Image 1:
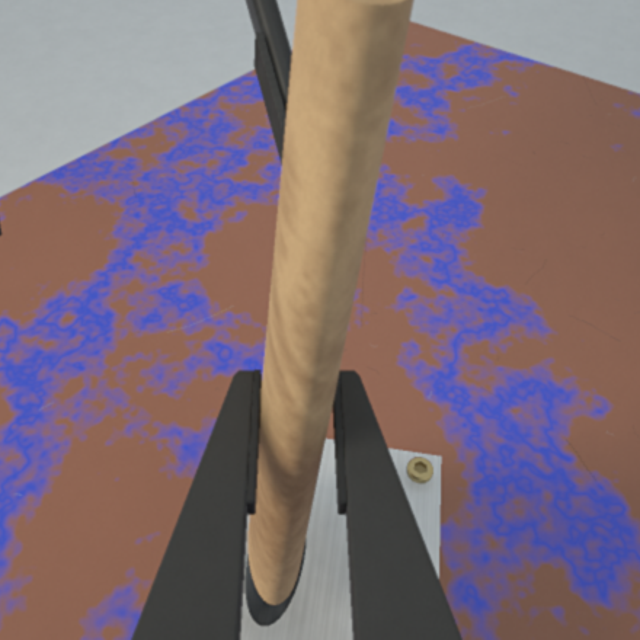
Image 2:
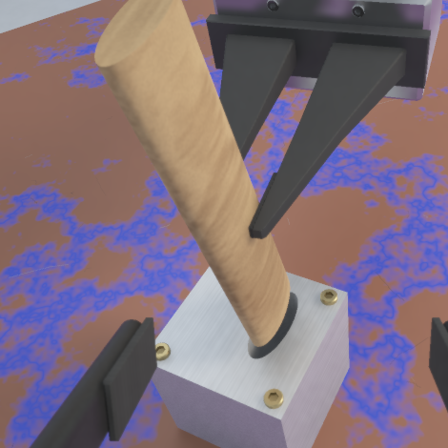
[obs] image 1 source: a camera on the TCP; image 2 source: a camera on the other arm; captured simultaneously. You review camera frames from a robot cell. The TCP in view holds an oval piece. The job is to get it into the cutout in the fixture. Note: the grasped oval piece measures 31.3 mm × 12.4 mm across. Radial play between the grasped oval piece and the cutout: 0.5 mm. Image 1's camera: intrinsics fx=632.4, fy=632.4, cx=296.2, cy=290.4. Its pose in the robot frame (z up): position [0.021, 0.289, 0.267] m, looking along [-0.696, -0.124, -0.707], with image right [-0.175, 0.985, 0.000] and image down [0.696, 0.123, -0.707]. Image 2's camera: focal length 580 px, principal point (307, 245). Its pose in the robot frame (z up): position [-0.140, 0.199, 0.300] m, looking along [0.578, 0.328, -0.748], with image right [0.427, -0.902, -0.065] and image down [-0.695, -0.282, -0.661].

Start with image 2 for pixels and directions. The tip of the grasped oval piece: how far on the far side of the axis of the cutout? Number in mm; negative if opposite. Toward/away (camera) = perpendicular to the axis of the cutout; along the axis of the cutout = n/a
-0.1
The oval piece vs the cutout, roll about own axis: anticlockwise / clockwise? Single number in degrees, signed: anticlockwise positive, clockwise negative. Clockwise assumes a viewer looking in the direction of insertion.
10
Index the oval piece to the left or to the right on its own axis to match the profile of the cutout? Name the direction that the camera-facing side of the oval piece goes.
Left
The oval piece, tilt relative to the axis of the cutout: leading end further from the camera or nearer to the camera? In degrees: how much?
3° further
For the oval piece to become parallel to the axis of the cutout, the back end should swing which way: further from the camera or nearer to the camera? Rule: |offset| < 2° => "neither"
Further
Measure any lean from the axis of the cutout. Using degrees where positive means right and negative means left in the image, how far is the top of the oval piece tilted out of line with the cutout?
-8°
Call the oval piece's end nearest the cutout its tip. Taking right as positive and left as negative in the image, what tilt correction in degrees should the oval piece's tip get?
-8°
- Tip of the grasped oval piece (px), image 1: (275, 534)
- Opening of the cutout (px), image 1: (276, 553)
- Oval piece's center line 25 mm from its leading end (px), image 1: (285, 468)
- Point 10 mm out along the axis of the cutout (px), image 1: (275, 535)
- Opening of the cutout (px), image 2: (273, 323)
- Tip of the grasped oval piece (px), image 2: (270, 308)
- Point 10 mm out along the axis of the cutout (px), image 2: (270, 308)
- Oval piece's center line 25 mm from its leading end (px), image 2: (252, 269)
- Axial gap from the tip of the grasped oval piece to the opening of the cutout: 10.3 mm
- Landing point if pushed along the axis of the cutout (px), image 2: (273, 324)
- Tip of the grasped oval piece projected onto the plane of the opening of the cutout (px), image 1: (276, 553)
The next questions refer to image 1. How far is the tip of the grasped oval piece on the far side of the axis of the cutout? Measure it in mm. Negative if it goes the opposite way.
0.1
